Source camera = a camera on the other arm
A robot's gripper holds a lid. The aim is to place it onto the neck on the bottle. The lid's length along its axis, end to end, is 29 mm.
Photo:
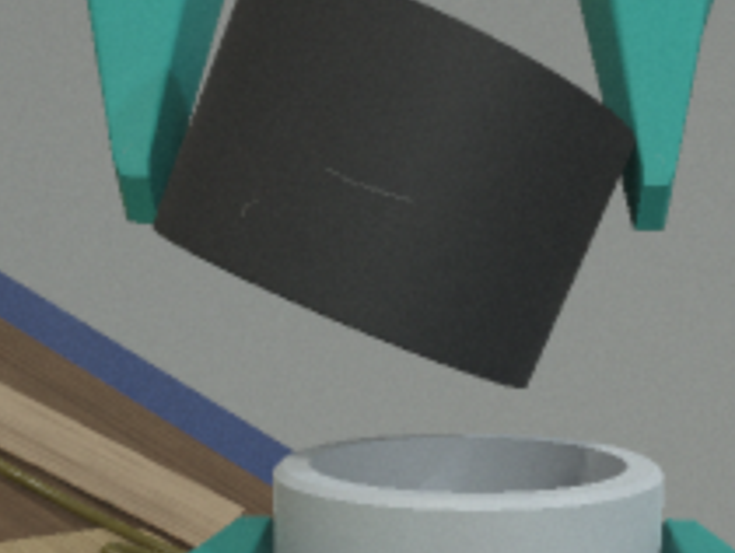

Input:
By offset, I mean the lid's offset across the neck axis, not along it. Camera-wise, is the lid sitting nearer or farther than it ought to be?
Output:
farther
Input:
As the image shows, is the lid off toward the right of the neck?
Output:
No
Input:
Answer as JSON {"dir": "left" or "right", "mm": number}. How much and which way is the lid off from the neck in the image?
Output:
{"dir": "left", "mm": 13}
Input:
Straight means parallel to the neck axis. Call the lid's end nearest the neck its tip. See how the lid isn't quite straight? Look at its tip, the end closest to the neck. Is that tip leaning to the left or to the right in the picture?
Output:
Left
